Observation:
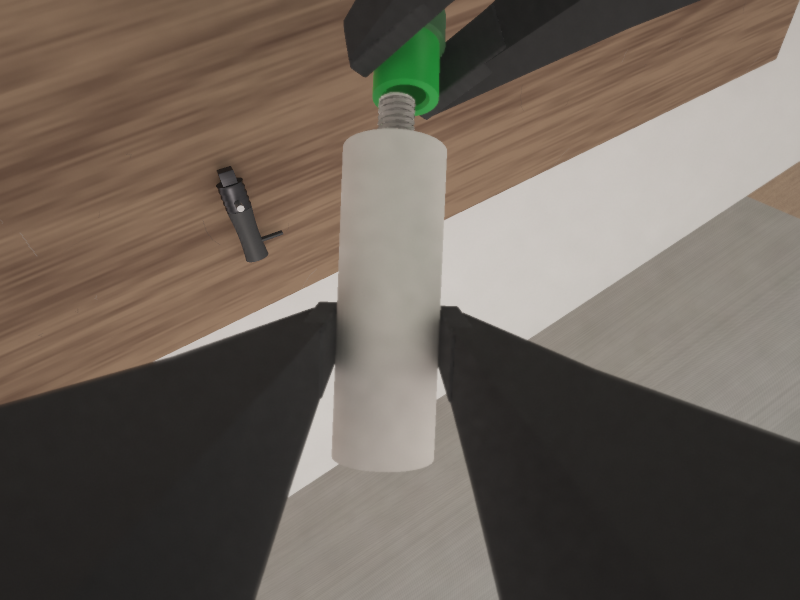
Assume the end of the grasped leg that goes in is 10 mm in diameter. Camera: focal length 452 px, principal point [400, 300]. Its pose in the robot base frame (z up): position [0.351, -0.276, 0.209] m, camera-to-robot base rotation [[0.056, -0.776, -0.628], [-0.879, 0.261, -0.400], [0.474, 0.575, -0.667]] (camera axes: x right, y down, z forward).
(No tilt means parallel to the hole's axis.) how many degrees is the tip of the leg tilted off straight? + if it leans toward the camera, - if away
+4°
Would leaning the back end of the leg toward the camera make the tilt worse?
No
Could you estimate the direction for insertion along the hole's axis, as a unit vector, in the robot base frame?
[0.69, -0.34, -0.64]
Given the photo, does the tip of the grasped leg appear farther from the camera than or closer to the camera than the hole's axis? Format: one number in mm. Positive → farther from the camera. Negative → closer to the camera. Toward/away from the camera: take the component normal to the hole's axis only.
0.0
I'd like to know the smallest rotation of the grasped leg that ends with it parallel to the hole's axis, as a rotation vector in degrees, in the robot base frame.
[0, 3, -2]
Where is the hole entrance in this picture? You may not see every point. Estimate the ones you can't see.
[405, 99]
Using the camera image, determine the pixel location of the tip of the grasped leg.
[397, 101]
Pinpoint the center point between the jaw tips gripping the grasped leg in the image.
[387, 330]
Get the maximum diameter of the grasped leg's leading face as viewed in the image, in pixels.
36 px
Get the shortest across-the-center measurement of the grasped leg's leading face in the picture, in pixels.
18 px
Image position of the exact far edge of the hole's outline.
[404, 110]
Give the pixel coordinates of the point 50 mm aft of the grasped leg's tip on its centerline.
[389, 288]
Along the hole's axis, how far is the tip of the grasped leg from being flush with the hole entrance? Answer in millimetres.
0.7 mm
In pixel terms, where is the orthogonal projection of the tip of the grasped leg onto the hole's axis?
[405, 101]
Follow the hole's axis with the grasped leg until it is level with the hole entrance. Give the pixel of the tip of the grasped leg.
[397, 98]
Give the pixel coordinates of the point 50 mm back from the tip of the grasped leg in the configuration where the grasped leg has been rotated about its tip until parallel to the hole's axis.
[390, 287]
